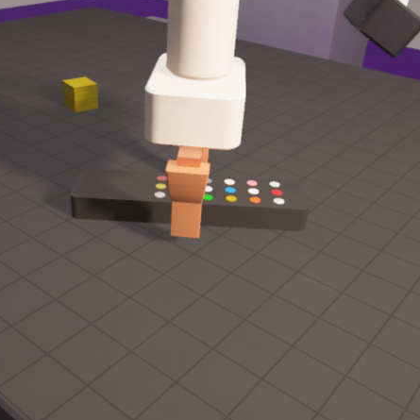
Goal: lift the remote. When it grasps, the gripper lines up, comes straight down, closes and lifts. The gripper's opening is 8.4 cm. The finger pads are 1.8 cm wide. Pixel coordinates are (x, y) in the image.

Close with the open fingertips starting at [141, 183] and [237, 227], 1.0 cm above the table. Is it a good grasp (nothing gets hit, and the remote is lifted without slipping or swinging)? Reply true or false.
false
